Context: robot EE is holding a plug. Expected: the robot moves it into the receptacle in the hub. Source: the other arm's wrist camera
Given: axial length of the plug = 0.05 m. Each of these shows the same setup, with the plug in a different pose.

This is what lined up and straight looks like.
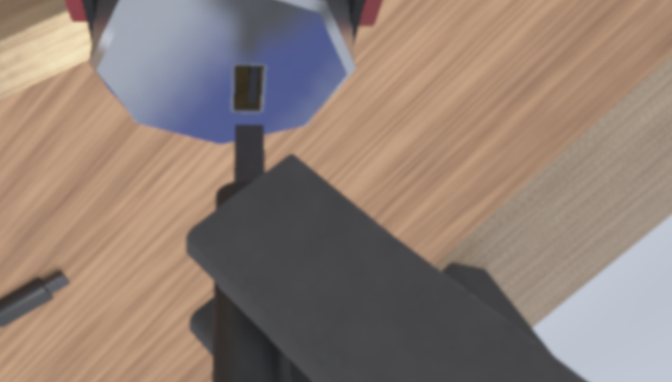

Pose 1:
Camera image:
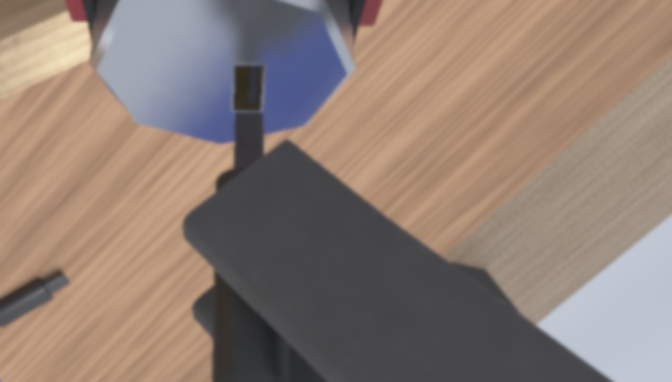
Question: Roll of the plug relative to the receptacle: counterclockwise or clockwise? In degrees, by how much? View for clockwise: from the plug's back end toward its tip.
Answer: 0.0°
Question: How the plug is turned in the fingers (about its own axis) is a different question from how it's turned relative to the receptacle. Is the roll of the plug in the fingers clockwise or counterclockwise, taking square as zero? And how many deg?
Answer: 2.0° clockwise
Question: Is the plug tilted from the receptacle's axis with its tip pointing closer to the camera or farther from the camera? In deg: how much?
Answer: 0.0°

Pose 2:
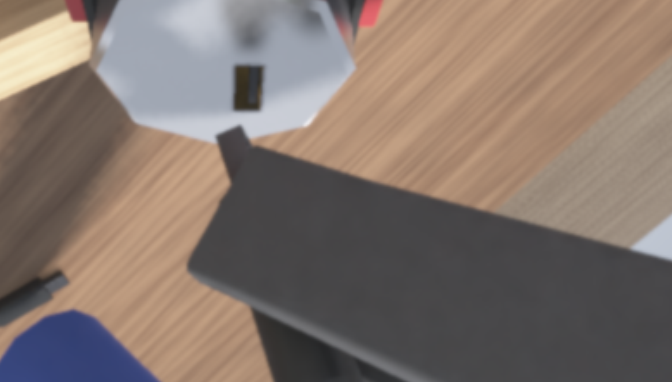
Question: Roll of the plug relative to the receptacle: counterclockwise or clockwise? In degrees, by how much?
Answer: 18.9° counterclockwise
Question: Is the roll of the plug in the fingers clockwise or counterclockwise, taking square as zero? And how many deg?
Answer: 5.4° clockwise
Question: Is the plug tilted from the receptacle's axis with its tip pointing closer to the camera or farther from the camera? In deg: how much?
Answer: 2.0° farther

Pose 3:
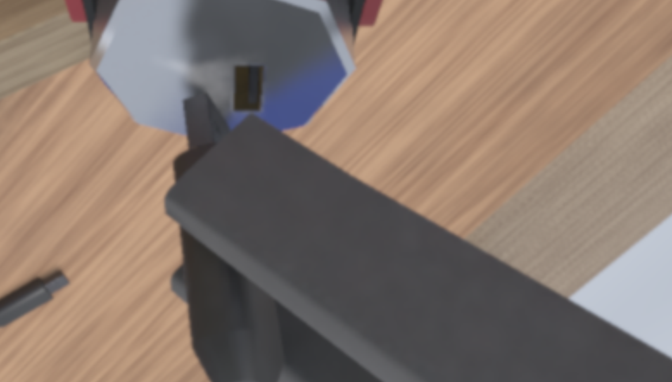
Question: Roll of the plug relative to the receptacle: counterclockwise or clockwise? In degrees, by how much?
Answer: 20.6° counterclockwise
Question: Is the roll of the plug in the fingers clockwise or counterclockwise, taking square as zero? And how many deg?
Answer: 20.6° counterclockwise
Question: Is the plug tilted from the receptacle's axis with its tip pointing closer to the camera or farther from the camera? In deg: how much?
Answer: 0.5° closer

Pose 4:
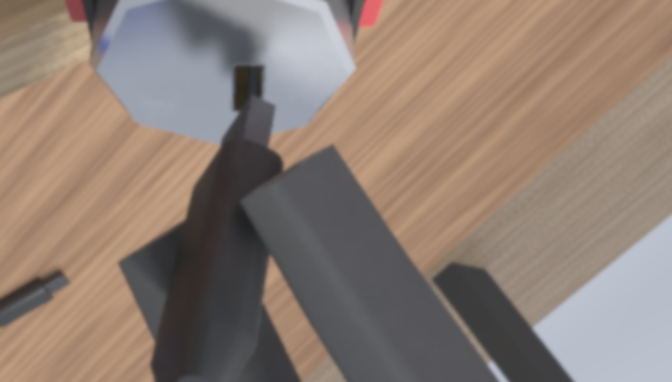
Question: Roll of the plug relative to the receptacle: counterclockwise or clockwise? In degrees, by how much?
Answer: 22.2° clockwise
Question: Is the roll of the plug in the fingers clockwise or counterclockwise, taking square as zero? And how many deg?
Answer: 22.8° counterclockwise
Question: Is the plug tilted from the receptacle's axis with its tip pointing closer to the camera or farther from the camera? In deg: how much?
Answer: 8.5° farther

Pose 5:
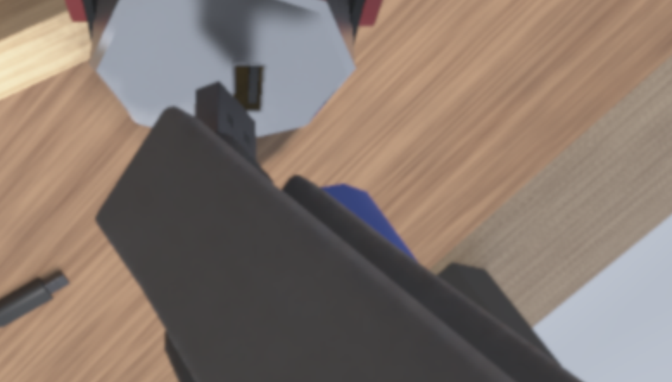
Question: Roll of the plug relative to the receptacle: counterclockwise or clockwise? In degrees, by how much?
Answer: 30.7° counterclockwise
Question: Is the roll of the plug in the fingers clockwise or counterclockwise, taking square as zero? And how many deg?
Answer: 13.6° clockwise
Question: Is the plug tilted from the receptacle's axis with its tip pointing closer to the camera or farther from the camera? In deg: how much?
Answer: 2.3° farther

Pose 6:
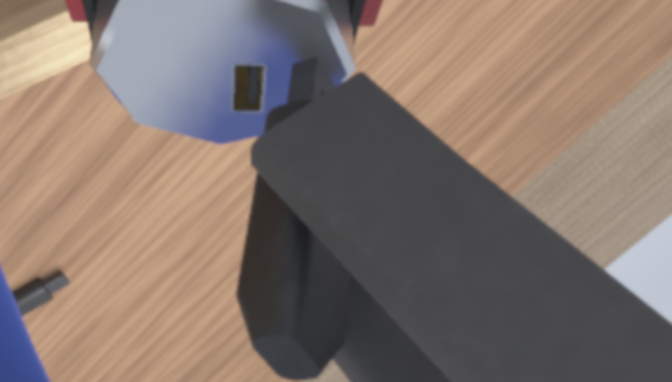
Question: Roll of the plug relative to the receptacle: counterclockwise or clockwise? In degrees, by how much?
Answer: 29.6° counterclockwise
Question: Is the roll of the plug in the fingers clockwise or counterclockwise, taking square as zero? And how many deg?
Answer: 30.3° counterclockwise
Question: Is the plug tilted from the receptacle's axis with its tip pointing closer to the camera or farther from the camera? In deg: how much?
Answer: 6.8° farther

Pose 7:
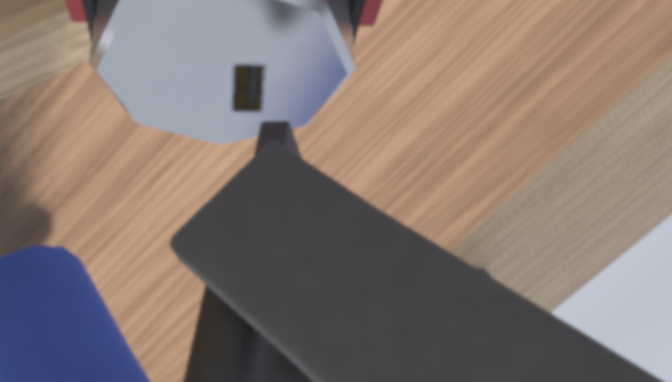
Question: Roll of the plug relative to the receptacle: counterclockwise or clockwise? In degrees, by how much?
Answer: 16.6° counterclockwise
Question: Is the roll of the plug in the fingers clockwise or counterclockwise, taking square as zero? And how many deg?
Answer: 0.3° counterclockwise
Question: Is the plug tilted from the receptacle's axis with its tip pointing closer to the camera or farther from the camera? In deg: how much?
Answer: 0.6° farther
